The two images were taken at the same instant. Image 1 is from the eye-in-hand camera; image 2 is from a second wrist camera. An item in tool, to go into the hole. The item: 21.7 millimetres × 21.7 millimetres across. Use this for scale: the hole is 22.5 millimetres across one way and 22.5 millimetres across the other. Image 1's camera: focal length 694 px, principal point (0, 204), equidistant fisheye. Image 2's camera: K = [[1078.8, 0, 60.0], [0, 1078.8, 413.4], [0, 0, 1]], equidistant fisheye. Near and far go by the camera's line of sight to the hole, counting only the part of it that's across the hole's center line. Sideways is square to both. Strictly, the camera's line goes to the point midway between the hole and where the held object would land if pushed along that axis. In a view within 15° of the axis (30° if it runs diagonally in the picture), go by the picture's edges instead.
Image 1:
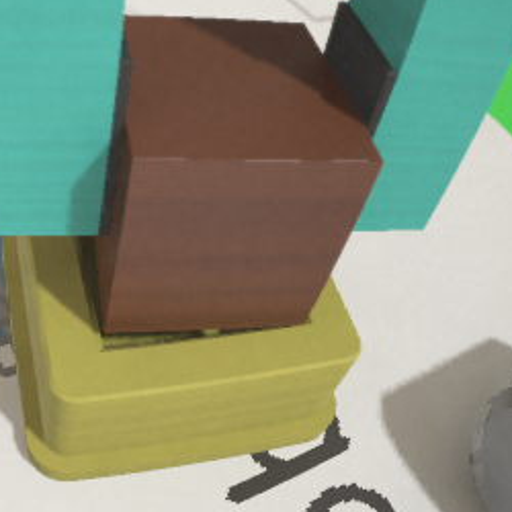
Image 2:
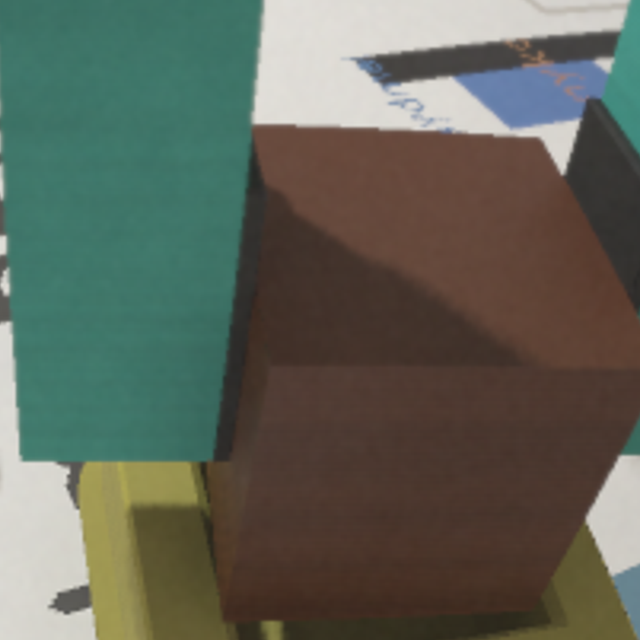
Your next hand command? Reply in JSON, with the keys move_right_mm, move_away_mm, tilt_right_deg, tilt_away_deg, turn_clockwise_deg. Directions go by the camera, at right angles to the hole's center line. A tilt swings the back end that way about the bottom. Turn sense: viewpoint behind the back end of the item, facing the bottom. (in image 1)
{"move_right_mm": -1.0, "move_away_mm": 0.5, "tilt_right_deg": 0, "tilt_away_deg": 0, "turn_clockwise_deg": -6}
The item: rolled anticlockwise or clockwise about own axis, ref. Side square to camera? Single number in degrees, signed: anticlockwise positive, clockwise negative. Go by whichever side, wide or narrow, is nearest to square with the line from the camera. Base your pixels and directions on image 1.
22
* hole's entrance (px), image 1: (181, 250)
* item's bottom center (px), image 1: (190, 249)
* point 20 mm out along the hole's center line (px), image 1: (216, 111)
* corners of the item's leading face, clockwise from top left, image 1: (88, 182), (257, 182), (303, 325), (104, 332)
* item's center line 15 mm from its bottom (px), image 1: (217, 148)
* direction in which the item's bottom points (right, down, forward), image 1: [0.02, 0.70, 0.72]
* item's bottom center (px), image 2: (358, 489)
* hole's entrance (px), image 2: (366, 507)
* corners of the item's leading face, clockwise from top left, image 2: (197, 380), (463, 381), (532, 610), (221, 622)
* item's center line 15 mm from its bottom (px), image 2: (402, 336)
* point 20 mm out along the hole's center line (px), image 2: (430, 298)
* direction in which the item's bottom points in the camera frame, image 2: [0.01, 0.68, 0.74]
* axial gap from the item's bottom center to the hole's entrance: 1.1 mm
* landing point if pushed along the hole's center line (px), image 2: (355, 498)
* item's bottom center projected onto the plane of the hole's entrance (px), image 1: (189, 255)
